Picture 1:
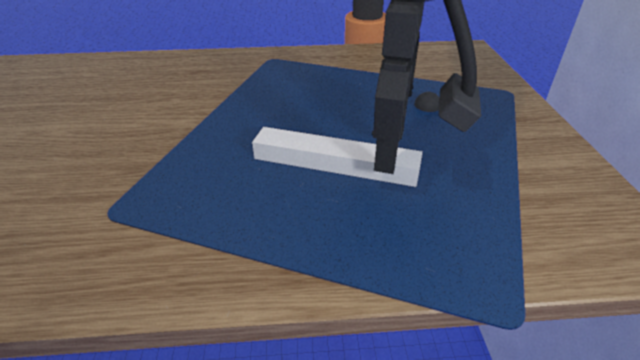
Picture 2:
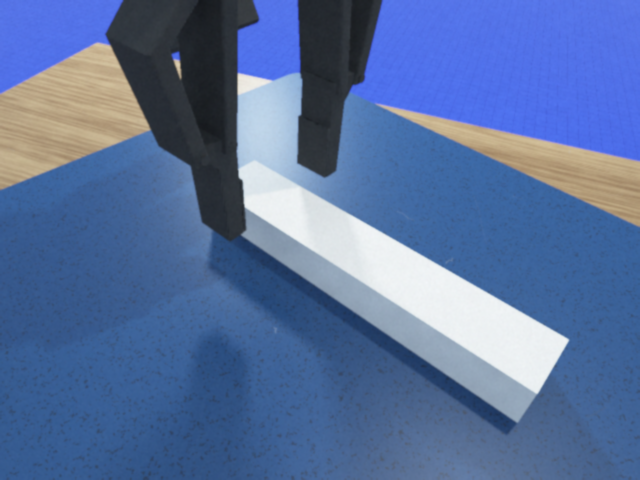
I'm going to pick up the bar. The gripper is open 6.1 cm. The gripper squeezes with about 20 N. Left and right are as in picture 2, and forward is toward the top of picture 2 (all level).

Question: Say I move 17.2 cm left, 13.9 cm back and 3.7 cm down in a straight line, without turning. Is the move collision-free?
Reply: No.
